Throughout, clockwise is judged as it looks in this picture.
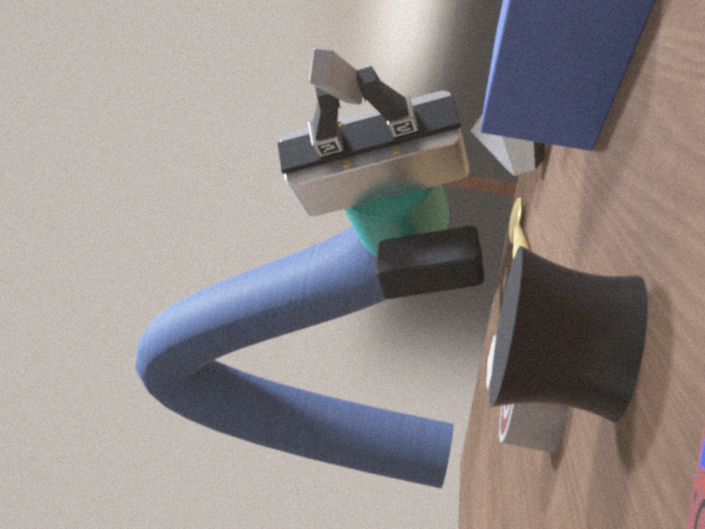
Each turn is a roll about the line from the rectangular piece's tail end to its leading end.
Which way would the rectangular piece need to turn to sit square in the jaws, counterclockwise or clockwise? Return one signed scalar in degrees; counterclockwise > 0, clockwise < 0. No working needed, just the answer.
23
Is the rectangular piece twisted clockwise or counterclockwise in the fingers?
Clockwise
